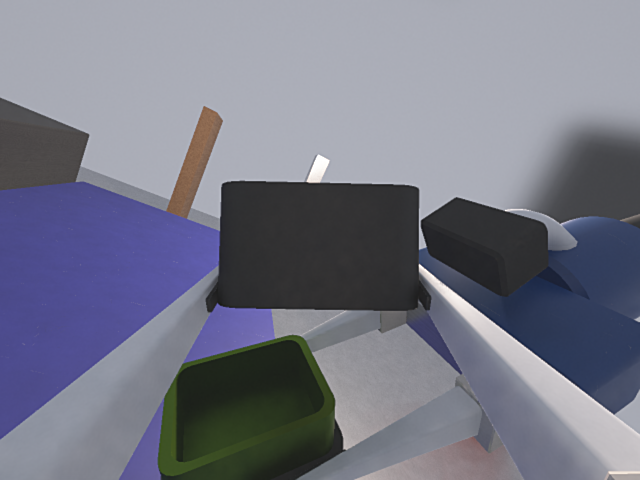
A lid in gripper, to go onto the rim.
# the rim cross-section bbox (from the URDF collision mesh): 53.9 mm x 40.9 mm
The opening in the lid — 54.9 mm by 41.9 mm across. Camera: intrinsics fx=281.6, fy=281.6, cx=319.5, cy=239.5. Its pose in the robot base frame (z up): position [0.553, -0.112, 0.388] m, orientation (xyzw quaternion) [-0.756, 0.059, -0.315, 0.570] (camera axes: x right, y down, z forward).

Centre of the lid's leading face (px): (317, 296)
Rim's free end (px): (247, 387)
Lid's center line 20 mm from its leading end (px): (319, 238)
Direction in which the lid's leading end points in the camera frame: [-0.02, 1.00, -0.04]
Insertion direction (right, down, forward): [-0.01, 0.93, 0.38]
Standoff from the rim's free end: 3.19 cm
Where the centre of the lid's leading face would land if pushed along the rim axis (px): (317, 366)

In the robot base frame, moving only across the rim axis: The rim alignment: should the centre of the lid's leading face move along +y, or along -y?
+y

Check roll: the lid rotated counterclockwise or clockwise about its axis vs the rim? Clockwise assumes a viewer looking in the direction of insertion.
Clockwise

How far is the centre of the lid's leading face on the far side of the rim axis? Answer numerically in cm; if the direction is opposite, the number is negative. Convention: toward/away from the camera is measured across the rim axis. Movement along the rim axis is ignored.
0.55

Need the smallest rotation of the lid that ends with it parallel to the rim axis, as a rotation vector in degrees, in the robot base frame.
[19, -12, 10]

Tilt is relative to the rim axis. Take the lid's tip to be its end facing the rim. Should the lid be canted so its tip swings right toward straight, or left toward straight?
Right

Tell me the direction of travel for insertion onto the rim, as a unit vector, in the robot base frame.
[0.45, 0.00, -0.89]

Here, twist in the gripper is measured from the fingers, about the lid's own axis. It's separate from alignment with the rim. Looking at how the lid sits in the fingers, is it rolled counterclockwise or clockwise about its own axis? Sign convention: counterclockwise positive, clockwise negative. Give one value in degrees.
1

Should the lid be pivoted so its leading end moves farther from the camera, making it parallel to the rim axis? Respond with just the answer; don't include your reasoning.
Yes

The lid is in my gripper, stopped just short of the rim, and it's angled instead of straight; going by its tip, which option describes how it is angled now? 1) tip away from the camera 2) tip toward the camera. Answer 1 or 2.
2
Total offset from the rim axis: 2.63 cm
